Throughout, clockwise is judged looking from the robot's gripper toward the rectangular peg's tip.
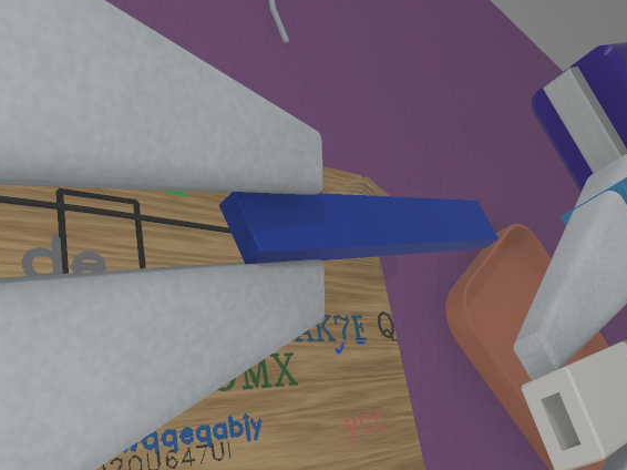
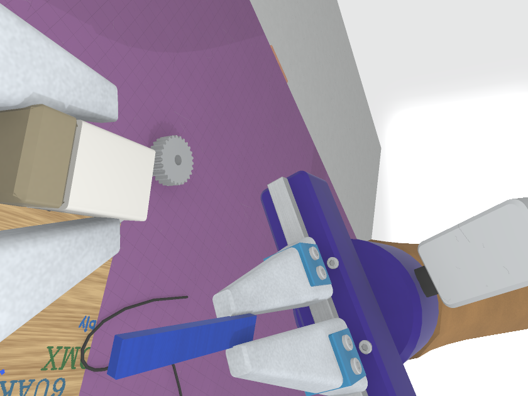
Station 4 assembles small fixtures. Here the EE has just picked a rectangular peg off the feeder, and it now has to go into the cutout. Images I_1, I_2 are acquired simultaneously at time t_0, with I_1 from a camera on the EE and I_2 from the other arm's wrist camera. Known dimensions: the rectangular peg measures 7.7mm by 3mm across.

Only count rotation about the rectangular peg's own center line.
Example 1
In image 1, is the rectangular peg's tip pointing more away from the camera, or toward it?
Away

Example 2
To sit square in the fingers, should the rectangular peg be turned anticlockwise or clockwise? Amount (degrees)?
Clockwise, 32°

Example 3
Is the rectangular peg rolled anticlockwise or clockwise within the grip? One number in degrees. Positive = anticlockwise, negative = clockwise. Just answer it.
32
